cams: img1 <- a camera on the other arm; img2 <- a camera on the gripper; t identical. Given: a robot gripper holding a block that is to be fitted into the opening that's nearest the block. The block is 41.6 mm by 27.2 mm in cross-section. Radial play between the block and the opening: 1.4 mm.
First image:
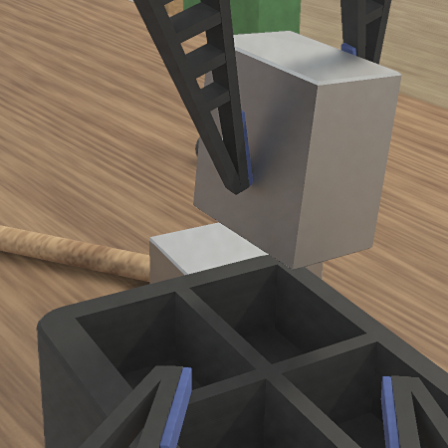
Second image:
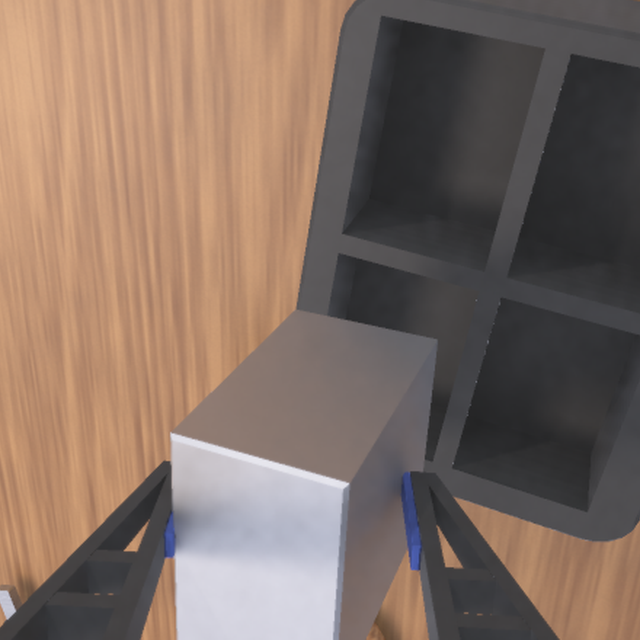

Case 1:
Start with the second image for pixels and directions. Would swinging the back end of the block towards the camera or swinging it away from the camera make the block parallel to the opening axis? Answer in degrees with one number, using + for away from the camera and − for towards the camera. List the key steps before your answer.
Leading end at [358, 419]
30 mm back along its center line: [298, 510]
If it were straight, that would be at [310, 518]
The difference has a component of 1.8 px towards the camera
At about 4.56 px/mm, that's 1.8 / 4.56 = 0.4 mm
Its back end leans asin(0.4 / 30) = 1° that way, so its leading end points away from the camera
Answer: 1
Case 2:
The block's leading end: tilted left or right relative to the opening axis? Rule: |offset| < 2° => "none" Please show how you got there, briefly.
Leading end at [358, 419]
30 mm back along its center line: [298, 510]
If it were straight, that would be at [310, 518]
The difference has a component of 15.0 px left
At about 6.2 px/mm, that's 15.0 / 6.2 = 2.4 mm
Its back end leans asin(2.4 / 30) = 5° that way, so its leading end points right
Answer: right
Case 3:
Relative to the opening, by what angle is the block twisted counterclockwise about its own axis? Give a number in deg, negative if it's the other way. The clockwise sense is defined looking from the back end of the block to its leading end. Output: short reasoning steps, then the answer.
Across its leading end, its midline runs from [296, 403] to [424, 436]
Matched to the opening, that would run from [297, 397] to [422, 443]
So it's rolled about 7° counterclockwise
Answer: 7
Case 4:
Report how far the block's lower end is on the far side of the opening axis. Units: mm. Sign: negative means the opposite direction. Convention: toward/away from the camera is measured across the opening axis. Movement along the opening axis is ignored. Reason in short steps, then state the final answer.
The second image: leading end at [358, 419], opening at [387, 361]
The first image: leading end at [280, 227], opening at [274, 309]
Let g be the gap along the axis, d the offset away from the second image's camera, and s the offset to the right in the second image
s ≈ 0.0 mm
In the second image it looks 12.5 mm out along the axis: 0.53 g + 0.85 d = 12.5
In the first image it looks 21.4 mm out along the axis: 0.86 g + 0.47 d - 0.19 s = 21.4
Solving: g = 25.6 mm, d = -1.2 mm
Answer: -1.2
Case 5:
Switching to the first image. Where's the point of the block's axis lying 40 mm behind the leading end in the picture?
[299, 82]
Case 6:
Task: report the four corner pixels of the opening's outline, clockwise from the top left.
[189, 287], [277, 264], [367, 333], [271, 364]
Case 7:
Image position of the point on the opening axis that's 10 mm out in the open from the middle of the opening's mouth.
[276, 277]
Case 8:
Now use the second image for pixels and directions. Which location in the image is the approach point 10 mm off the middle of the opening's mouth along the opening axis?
[376, 384]
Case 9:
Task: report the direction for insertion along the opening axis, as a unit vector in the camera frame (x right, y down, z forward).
[0.34, -0.41, 0.85]
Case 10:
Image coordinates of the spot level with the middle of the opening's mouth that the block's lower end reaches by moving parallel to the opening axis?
[389, 356]
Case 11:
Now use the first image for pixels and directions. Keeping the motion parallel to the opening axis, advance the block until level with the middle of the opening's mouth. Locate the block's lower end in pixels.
[276, 312]
